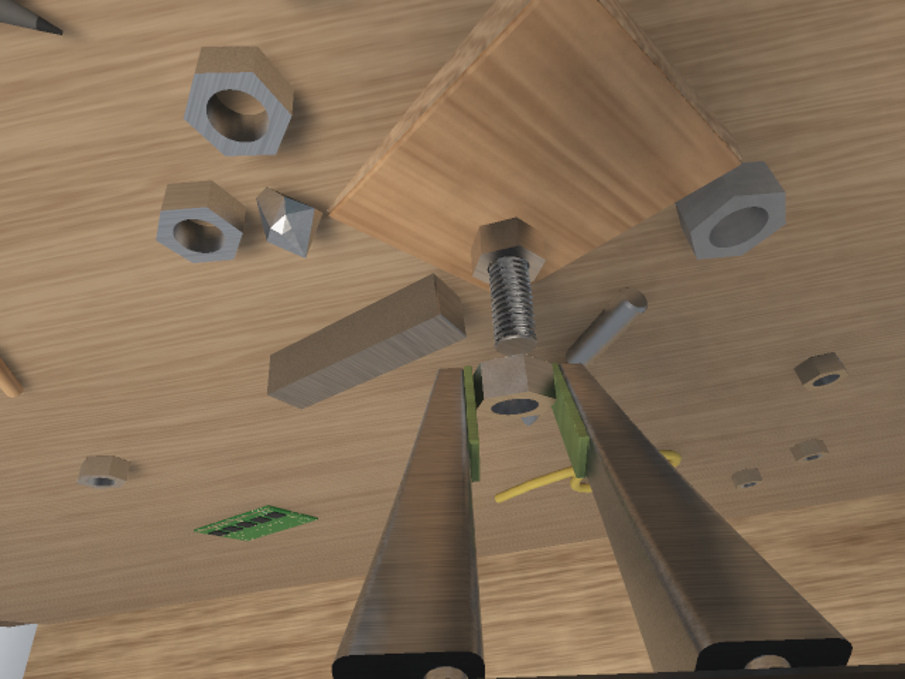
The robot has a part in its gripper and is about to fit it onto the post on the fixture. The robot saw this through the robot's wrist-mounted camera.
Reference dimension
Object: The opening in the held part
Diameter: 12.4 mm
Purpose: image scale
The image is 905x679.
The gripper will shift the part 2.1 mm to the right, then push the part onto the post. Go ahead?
Yes. It's already straight, so go ahead.

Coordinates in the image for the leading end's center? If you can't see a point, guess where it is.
(510, 370)

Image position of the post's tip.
(516, 346)

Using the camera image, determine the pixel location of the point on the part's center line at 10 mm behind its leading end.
(514, 406)

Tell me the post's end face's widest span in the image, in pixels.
43 px

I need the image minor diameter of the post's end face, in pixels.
19 px

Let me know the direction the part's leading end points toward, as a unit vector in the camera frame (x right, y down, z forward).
[-0.06, -0.89, 0.45]

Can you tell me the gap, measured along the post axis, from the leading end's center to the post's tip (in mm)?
6.8 mm

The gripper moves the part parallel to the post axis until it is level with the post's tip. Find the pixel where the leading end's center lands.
(508, 347)

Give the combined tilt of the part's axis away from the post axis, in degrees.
2°
